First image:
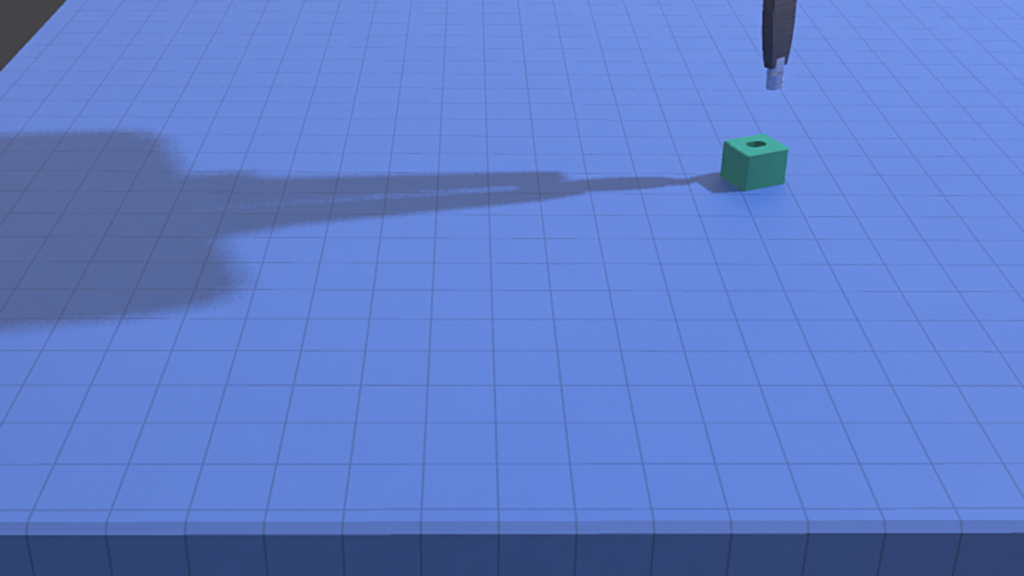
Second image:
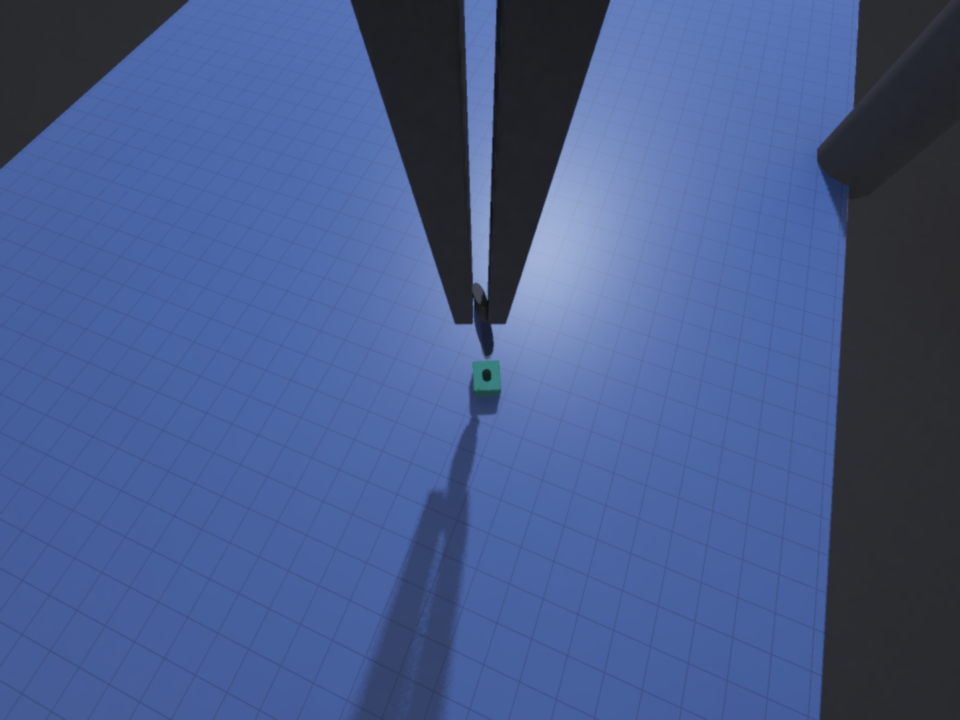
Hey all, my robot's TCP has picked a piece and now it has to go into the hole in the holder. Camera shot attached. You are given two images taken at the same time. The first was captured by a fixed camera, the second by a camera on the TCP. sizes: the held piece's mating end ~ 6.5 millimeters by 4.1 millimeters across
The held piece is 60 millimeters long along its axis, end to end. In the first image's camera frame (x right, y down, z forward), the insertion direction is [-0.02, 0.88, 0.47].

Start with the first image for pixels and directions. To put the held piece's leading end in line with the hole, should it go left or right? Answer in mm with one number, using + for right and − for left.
-3.8

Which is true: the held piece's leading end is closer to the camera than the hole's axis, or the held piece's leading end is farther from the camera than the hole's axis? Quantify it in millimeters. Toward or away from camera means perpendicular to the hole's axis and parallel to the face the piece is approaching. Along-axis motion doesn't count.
farther, 2.8 mm

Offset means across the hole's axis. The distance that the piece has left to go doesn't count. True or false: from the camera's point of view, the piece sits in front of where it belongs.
False

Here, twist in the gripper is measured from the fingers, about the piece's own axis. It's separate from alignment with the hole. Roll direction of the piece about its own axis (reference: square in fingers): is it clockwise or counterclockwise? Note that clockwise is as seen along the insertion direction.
counterclockwise

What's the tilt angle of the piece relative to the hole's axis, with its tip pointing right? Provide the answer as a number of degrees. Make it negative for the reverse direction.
3

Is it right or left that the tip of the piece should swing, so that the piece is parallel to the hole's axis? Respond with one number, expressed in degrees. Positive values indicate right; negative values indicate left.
-3

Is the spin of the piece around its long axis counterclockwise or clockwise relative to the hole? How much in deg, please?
counterclockwise, 17 degrees
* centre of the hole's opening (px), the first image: x=756, y=144
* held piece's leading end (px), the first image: x=774, y=87
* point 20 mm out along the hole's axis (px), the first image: x=762, y=87
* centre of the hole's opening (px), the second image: x=486, y=375
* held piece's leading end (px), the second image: x=486, y=353
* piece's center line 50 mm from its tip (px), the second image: x=481, y=307
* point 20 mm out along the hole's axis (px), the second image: x=486, y=362
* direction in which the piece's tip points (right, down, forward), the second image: [0.06, 0.35, 0.94]
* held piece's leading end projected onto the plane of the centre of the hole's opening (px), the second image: x=486, y=367
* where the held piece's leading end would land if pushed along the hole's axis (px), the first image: x=767, y=142
